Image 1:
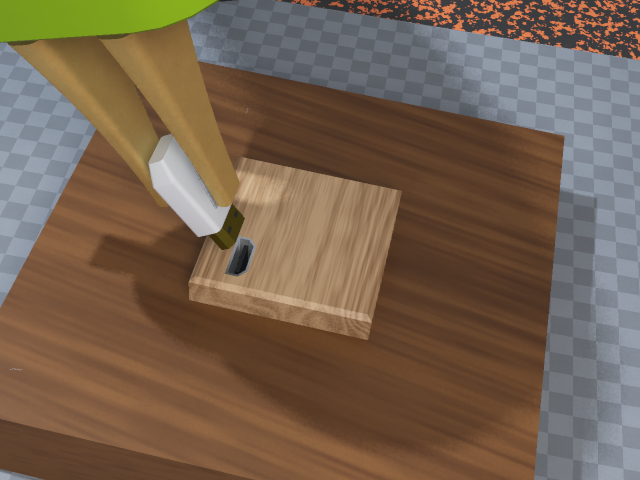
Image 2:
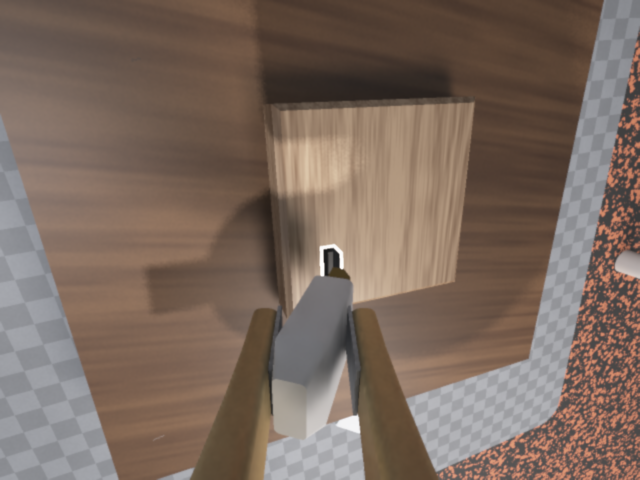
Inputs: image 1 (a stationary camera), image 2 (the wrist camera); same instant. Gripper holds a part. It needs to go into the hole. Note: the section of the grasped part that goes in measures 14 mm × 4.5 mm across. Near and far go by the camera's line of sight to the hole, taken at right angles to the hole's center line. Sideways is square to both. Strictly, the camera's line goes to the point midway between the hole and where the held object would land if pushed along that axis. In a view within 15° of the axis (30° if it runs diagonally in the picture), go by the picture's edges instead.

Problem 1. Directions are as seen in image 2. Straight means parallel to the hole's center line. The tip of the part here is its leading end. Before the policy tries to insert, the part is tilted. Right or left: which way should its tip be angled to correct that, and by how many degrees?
Left, 28.8 degrees
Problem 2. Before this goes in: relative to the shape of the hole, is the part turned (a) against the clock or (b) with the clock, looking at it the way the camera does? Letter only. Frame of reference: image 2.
b
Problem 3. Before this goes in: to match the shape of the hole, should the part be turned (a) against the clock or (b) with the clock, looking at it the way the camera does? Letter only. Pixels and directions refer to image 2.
a
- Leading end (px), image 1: (234, 232)
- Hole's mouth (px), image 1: (241, 256)
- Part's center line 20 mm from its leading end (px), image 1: (196, 188)
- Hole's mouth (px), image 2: (331, 271)
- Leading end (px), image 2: (341, 293)
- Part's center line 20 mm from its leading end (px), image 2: (319, 342)
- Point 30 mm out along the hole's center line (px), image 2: (386, 330)
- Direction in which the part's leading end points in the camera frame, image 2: [0.28, -0.36, 0.89]
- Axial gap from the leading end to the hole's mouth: 11.6 mm
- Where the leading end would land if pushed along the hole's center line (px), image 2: (324, 274)
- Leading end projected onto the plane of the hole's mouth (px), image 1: (234, 256)
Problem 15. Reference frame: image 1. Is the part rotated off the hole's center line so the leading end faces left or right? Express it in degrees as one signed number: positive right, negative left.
34.9
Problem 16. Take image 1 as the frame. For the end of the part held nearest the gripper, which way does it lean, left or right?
left
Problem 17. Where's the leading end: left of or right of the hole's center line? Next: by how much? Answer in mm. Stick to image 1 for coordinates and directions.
2.3 mm left
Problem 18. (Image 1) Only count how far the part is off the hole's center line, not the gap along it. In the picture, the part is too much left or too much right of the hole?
Too much left
